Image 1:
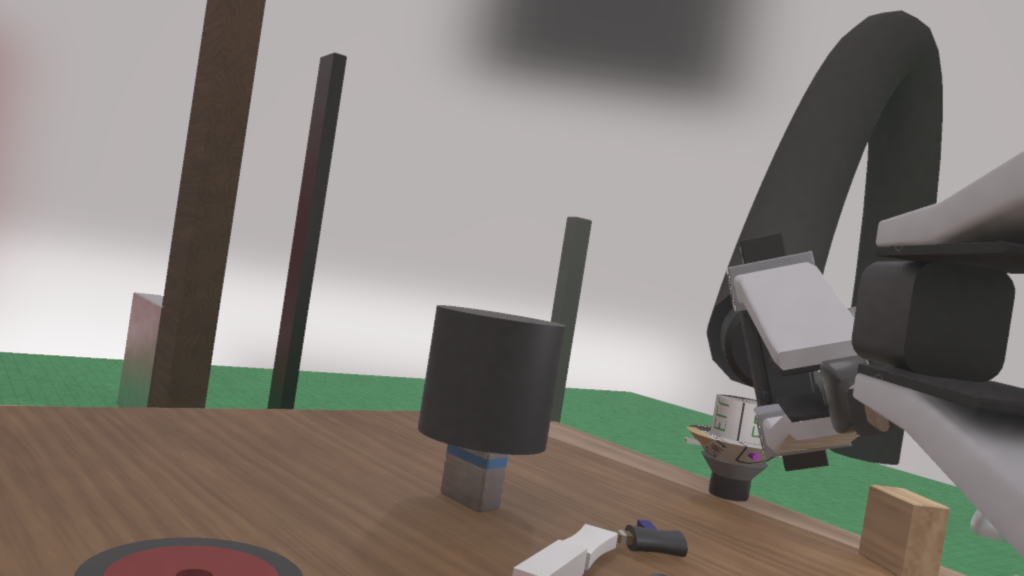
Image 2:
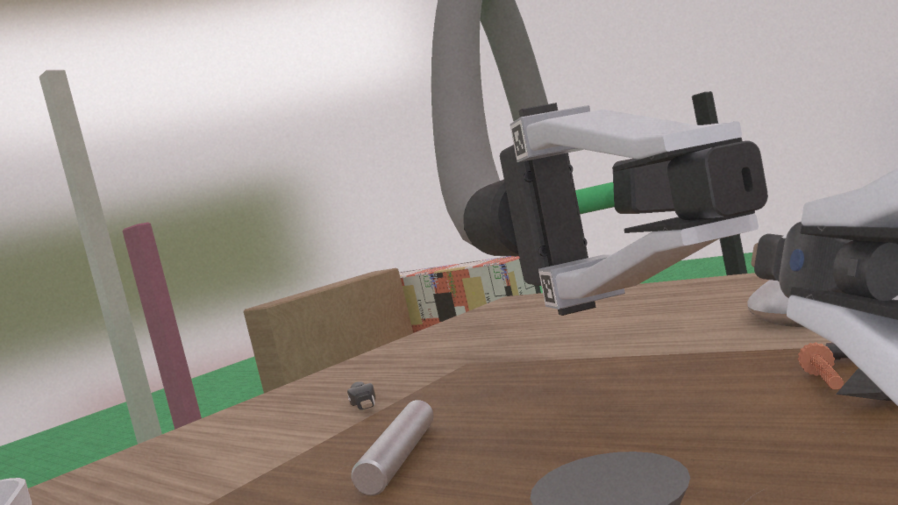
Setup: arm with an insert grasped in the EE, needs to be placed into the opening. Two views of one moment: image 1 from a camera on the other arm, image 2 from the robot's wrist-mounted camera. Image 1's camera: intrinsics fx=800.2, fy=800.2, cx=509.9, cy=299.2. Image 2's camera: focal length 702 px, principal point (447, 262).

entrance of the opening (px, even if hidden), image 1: (883, 316)
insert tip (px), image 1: (881, 415)
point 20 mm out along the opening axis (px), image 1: (838, 310)
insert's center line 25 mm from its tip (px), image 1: (856, 398)
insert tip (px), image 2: (756, 255)
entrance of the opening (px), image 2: (747, 179)
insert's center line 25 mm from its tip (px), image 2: (802, 261)
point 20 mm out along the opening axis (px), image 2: (799, 170)
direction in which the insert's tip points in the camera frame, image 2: [0.03, -0.06, 1.00]
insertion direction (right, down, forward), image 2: [-0.20, -0.01, 0.98]
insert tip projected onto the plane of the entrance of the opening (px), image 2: (743, 255)
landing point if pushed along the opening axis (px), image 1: (895, 421)
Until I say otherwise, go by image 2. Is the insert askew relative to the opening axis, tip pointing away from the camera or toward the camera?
away
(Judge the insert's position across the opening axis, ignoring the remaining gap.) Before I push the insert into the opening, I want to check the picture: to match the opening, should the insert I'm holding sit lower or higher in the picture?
higher
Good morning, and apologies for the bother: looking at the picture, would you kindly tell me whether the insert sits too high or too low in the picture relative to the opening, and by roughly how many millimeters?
Too low, by 19.7 mm
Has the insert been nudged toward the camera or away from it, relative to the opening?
Toward it
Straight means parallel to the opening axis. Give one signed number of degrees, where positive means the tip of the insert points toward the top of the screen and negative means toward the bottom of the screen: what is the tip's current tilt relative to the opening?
2
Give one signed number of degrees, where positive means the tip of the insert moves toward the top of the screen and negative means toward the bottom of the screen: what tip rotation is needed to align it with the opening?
-2
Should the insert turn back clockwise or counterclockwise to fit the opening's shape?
counterclockwise
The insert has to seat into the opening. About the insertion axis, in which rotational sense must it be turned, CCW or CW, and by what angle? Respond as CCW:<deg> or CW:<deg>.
CCW:19
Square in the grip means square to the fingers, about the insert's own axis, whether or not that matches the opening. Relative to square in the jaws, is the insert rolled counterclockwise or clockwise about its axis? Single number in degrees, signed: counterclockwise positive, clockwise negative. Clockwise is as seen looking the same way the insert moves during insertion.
0
